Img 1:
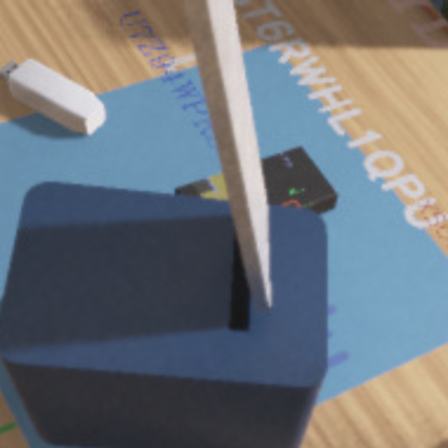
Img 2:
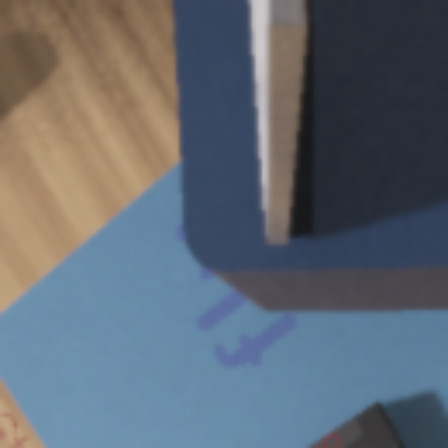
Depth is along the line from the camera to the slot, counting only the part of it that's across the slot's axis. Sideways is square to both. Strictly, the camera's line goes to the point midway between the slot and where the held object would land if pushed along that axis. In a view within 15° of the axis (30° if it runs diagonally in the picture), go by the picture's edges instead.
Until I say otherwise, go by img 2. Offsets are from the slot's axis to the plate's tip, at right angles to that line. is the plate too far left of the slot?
yes
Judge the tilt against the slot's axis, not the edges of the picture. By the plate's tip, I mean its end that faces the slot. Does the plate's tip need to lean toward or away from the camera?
It needs to lean toward the camera.
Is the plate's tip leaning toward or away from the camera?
It's leaning away from the camera.
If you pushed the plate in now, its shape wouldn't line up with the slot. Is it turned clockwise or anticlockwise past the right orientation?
It's turned anticlockwise past it.
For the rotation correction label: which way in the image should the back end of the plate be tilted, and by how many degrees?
Left, 12°
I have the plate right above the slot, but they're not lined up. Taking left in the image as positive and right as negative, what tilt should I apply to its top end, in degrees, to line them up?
12°
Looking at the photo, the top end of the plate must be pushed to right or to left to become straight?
left
